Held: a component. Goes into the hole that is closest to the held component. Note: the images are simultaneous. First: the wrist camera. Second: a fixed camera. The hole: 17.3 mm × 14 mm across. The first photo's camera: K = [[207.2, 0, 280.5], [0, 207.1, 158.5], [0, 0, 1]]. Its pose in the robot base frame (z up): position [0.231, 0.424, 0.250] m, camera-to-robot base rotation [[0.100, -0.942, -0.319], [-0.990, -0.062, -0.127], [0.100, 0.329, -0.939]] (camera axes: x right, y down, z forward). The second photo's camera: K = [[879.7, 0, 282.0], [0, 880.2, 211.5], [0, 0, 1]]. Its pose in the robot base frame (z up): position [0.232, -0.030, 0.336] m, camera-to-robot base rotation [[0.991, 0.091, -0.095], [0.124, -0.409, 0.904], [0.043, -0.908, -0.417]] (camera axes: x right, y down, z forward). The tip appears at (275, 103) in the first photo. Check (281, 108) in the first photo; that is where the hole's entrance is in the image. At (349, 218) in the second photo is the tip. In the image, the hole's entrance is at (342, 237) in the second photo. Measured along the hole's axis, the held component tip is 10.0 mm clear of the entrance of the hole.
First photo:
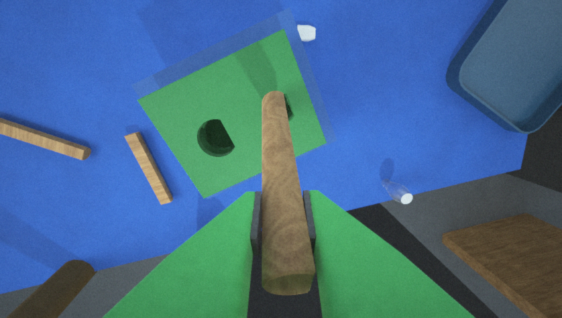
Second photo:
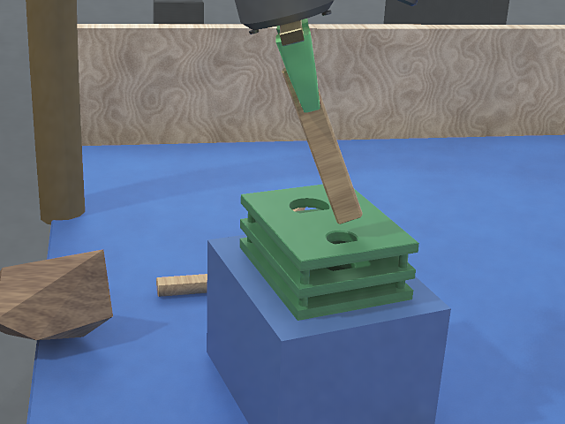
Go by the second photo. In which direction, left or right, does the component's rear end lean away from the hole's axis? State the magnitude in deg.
22 degrees left

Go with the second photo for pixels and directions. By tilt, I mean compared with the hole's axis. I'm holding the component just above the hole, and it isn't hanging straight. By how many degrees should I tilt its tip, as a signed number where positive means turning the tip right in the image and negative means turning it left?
-22°

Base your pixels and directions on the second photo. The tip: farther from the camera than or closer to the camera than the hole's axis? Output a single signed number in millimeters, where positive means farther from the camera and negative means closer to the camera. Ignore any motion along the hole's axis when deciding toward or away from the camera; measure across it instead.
+5

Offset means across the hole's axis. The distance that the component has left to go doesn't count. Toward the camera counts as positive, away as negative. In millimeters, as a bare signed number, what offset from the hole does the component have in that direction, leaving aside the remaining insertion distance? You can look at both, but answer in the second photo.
-5

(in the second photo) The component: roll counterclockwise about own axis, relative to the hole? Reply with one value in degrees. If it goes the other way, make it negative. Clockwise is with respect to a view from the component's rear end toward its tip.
-23

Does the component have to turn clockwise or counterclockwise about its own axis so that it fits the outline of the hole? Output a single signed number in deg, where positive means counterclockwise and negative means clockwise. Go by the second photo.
+23
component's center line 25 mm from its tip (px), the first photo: (278, 128)
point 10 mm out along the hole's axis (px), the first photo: (283, 110)
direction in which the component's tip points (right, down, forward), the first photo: [-0.07, -0.66, 0.75]
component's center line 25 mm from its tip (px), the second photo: (335, 178)
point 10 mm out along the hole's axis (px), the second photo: (343, 221)
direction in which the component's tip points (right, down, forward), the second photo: [0.34, 0.87, 0.36]
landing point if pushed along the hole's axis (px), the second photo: (348, 234)
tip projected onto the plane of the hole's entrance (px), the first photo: (274, 102)

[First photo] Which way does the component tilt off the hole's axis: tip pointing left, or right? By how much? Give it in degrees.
1 degree right

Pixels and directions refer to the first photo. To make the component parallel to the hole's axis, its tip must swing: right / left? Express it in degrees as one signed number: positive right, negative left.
-1

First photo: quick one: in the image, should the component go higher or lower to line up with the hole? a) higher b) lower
b

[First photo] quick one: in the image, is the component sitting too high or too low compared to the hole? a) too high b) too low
a
